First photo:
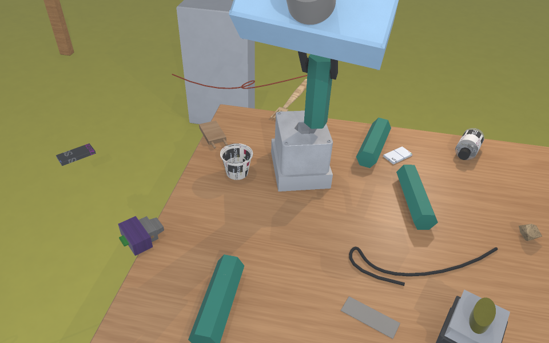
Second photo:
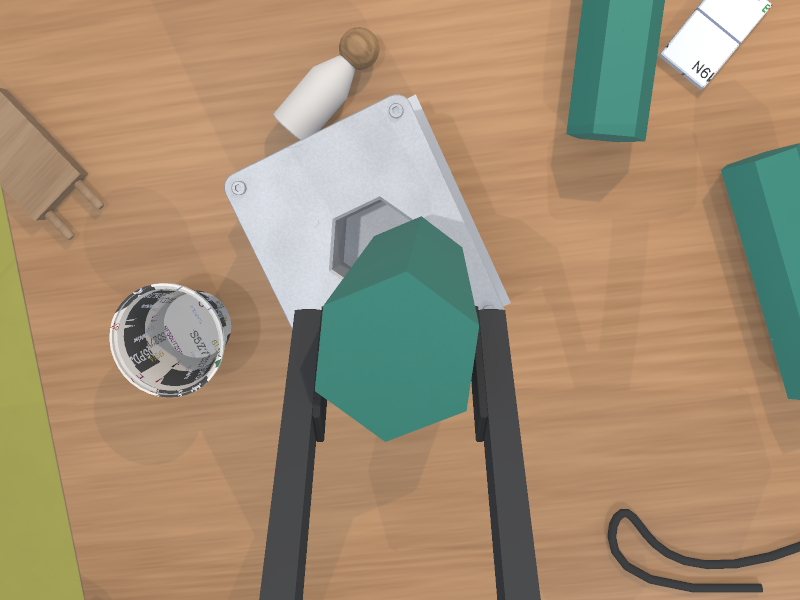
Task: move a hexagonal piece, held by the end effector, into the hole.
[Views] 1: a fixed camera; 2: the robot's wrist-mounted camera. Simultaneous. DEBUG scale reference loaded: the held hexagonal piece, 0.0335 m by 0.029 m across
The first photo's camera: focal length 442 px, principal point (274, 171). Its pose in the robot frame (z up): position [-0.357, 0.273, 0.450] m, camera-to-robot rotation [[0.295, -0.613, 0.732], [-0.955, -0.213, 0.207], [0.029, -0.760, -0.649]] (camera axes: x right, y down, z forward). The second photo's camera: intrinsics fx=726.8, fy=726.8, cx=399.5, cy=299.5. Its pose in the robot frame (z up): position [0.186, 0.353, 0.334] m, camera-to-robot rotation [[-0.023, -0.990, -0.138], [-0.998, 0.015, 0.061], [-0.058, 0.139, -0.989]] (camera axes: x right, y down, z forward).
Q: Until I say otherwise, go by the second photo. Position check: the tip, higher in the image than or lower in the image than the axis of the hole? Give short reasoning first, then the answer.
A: Tip at (414, 266), hole at (375, 249)
Gap along the axis ≈ 15.4 mm
Pushed straight in, it lands at (416, 262)
Its miss has a component of 13.4 px toward the bottom of the picture
Scale that way ≈ 2.86 px/mm
Offset = 13.4 / 2.86 = 4.7 mm
Final answer: lower
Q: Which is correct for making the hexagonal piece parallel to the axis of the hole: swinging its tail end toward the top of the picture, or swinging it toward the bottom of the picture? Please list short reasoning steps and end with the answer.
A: Tip at (414, 266)
50 mm back along its center line: (408, 298)
If it were straight, that would be at (407, 284)
The difference has a component of 13.3 px toward the bottom of the picture
At about 3.81 px/mm, that's 13.3 / 3.81 = 3.5 mm
Its tail end leans asin(3.5 / 50) = 4° that way, so its tip points toward the top of the picture
Final answer: up
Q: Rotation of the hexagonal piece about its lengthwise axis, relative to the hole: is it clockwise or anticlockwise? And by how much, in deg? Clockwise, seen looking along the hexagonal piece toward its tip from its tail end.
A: 2° clockwise
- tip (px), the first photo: (315, 122)
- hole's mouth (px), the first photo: (305, 127)
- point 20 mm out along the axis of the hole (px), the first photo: (307, 115)
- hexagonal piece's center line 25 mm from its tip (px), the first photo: (316, 107)
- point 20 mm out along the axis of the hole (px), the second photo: (370, 253)
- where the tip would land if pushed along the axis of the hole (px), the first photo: (314, 131)
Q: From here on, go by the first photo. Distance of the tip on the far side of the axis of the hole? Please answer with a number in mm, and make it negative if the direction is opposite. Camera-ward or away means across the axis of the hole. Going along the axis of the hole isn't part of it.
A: -7.5
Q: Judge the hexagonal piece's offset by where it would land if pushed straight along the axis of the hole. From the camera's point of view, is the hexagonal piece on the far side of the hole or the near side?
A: The near side
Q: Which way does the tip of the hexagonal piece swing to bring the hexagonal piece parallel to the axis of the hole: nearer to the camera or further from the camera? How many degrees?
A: 4° nearer
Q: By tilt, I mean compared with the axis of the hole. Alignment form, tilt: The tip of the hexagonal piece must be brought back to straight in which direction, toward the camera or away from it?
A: The tip must be brought back 4° toward the camera.
